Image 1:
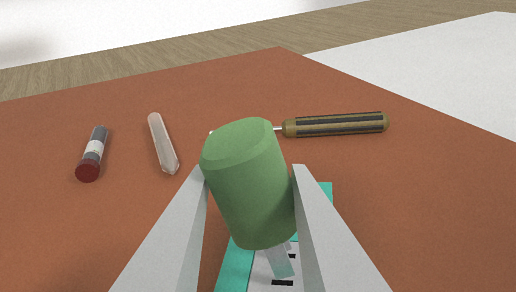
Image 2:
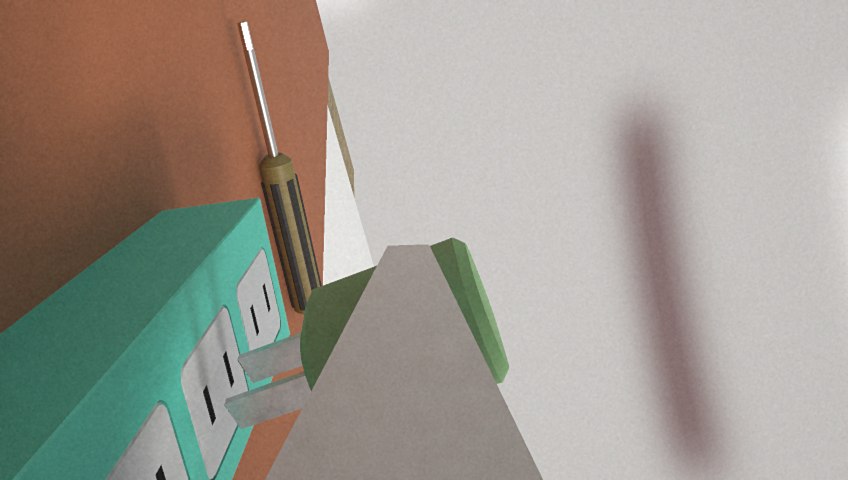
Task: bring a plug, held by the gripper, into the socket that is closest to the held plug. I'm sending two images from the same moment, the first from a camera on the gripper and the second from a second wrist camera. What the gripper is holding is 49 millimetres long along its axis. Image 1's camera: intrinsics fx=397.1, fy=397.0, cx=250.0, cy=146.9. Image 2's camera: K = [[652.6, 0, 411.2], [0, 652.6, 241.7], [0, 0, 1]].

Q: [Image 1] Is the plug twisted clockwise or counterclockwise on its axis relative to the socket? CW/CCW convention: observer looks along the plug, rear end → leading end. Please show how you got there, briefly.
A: Across its leading end, its midline runs from [275, 265] to [293, 260]
Matched to the socket, that would run from [275, 264] to [293, 262]
So it's rolled about 9° counterclockwise
Answer: counterclockwise
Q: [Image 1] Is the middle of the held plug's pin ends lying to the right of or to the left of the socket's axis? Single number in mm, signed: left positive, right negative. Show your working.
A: Leading end at [284, 263], socket at [283, 268]
Gap along the axis ≈ 3.9 mm
Pushed straight in, it lands at [285, 272]
Its miss has a component of 1.2 px right
Scale that way ≈ 2.93 px/mm
Offset = 1.2 / 2.93 = 0.4 mm
Answer: -0.4
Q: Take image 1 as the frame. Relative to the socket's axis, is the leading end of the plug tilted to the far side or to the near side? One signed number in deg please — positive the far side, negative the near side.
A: -2
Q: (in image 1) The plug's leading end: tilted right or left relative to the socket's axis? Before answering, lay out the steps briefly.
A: Leading end at [284, 263]
30 mm back along its center line: [255, 190]
If it were straight, that would be at [278, 188]
The difference has a component of 23.0 px left
At about 3.29 px/mm, that's 23.0 / 3.29 = 7.0 mm
Its rear end leans asin(7.0 / 30) = 13° that way, so its leading end points right
Answer: right
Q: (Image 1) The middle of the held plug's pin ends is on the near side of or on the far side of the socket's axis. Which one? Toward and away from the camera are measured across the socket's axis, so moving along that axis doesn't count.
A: near side
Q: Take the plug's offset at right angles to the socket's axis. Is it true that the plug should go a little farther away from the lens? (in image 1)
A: Yes
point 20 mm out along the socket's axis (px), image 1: [279, 222]
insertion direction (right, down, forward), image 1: [0.10, 0.89, 0.45]
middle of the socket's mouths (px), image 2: [219, 386]
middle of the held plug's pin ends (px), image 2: [238, 391]
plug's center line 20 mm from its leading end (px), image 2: [336, 356]
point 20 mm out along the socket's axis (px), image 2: [323, 373]
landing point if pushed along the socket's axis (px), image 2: [218, 393]
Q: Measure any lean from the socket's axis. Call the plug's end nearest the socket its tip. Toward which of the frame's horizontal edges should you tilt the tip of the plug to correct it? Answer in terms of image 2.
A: Toward the top edge
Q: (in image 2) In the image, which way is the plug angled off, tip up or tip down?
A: Tip down
